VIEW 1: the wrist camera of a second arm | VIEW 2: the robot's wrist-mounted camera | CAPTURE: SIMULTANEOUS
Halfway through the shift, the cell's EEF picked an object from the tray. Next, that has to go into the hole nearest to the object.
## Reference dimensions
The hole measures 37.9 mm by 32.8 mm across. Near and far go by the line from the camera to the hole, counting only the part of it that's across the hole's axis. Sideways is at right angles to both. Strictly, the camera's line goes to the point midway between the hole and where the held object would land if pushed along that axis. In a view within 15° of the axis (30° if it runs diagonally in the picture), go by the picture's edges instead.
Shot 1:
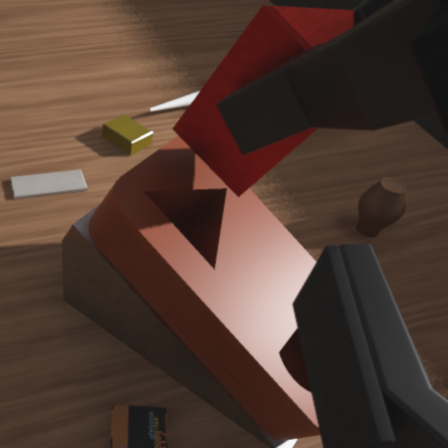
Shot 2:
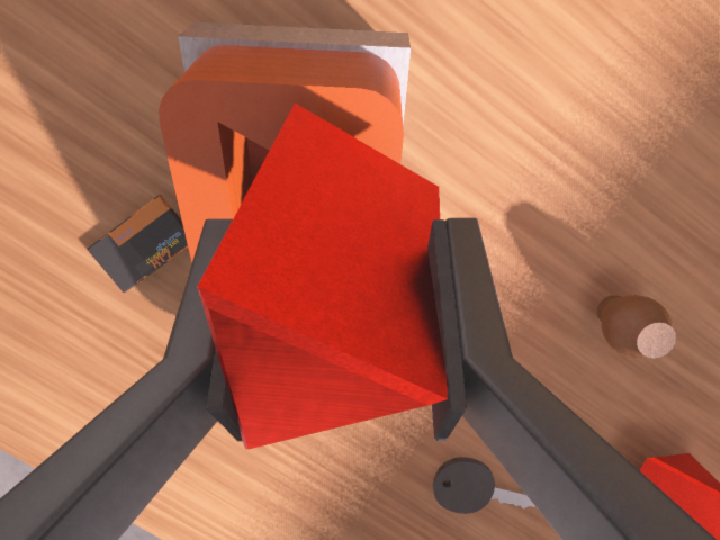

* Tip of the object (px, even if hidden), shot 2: (347, 179)
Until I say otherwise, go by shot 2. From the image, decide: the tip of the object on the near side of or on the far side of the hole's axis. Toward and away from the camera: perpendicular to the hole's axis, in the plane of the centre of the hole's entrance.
Near side
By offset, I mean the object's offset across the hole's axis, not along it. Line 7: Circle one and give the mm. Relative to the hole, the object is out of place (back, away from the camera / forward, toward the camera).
Forward, toward the camera, 16 mm
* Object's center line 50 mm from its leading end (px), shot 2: (304, 357)
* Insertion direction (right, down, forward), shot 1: [-0.38, 0.35, 0.86]
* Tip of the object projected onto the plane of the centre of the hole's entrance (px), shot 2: (350, 156)
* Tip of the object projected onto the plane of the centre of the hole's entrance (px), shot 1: (202, 168)
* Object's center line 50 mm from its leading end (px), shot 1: (311, 51)
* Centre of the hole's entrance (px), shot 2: (272, 196)
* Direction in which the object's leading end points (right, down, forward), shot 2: [0.10, -0.64, 0.76]
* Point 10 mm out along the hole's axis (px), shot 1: (210, 201)
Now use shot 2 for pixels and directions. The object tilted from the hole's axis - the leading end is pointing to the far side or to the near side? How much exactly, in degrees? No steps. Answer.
Near side, 1°
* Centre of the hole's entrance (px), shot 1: (195, 215)
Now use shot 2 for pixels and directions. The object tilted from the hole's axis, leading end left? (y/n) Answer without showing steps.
No
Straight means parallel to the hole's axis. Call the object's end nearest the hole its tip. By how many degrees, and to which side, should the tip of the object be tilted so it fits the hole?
4° to the left
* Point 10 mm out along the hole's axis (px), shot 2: (265, 218)
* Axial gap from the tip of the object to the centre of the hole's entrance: 11 mm
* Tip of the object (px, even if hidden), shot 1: (218, 151)
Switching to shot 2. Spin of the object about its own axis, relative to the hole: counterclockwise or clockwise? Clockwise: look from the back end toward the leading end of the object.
Counterclockwise
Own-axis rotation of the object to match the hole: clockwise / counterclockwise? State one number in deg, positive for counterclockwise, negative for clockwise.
-3
